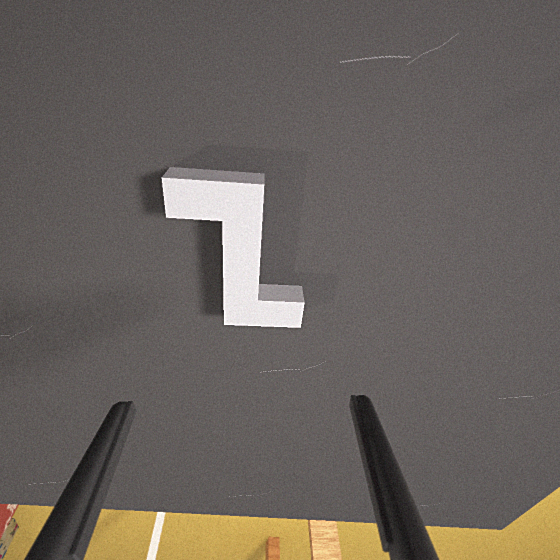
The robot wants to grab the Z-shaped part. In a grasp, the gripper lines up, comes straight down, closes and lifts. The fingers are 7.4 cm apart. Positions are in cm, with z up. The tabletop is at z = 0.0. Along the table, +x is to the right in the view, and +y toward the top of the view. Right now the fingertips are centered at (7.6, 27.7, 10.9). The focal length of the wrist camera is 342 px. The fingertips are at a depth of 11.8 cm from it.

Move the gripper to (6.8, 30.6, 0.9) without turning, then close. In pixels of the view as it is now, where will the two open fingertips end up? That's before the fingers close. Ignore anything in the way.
(166, 210) and (303, 209)

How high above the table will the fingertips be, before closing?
0.9 cm

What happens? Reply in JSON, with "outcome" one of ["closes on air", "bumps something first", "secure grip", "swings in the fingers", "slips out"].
{"outcome": "secure grip"}

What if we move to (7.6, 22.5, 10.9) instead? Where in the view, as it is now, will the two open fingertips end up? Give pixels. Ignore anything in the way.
(164, 480) and (336, 474)

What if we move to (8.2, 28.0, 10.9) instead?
(151, 399) and (368, 393)

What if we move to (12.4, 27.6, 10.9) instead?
(273, 402) and (482, 397)

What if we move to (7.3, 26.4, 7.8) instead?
(156, 363) and (324, 359)

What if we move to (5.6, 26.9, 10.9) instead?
(84, 421) and (292, 416)

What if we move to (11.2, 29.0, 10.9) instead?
(237, 378) and (461, 372)

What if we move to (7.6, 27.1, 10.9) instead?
(139, 415) and (348, 409)

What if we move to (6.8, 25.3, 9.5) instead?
(139, 411) and (316, 406)
